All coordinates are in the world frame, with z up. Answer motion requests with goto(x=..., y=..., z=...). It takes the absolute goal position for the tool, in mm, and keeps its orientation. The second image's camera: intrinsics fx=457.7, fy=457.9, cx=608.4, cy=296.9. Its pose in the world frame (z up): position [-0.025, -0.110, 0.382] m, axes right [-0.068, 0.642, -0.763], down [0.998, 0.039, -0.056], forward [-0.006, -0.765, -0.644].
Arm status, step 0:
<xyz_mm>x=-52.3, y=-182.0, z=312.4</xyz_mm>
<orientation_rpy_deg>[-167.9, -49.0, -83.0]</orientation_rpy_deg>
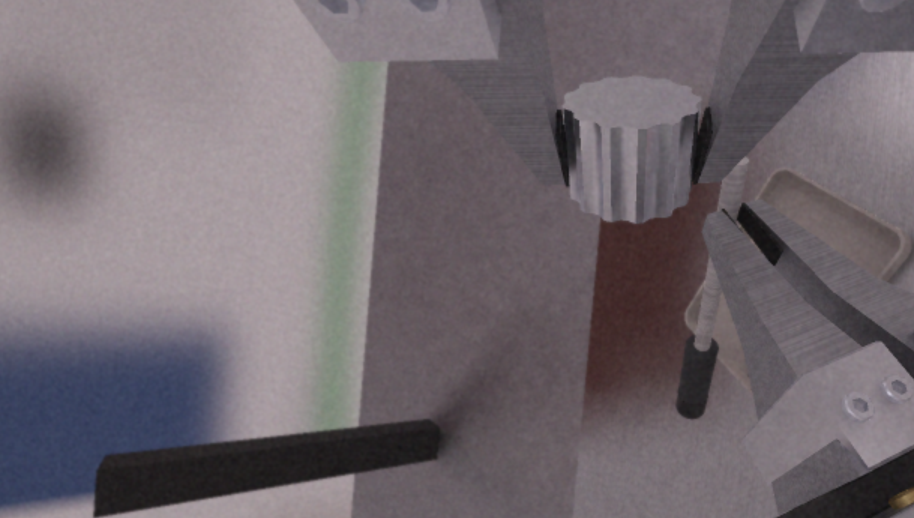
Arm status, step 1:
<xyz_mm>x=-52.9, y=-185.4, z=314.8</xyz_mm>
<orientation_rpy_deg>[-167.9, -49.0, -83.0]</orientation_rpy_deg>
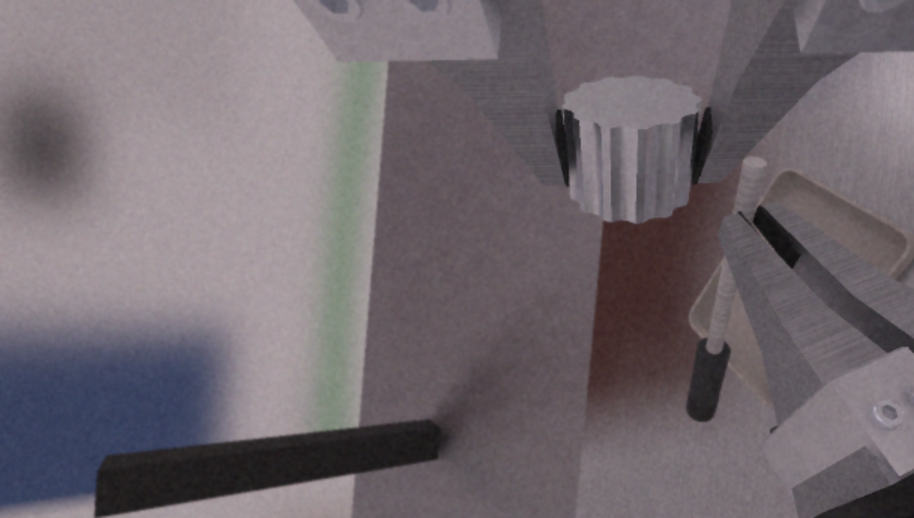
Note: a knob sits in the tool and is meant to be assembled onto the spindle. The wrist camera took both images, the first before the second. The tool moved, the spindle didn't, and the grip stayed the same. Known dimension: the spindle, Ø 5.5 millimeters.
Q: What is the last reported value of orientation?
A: [-167.9, -49.0, -83.0]
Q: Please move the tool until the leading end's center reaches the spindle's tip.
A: goto(x=-63.5, y=-172.4, z=286.6)
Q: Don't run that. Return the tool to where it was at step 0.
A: goto(x=-52.3, y=-182.0, z=312.4)
